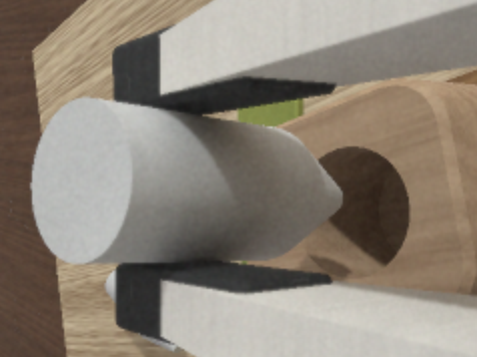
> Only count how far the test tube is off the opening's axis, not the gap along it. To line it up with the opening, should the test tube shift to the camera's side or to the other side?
the other side
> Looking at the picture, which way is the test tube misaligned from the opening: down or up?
Up
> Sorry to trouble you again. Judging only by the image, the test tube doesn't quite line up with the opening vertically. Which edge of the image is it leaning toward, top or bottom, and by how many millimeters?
Top, 2 mm
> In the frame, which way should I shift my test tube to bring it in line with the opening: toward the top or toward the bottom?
bottom
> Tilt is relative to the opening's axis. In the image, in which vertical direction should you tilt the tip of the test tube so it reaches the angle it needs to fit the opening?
Up
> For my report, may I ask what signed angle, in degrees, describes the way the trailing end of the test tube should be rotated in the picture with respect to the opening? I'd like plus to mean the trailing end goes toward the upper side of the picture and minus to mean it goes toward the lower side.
-3.4°
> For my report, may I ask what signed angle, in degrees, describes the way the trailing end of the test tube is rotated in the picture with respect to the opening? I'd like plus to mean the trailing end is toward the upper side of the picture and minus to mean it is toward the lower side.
+3.4°
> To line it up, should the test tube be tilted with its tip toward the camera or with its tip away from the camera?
Tilt it 7.2° with its tip toward the camera.
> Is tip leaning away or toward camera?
away
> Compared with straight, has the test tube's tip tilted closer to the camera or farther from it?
Farther from the camera.
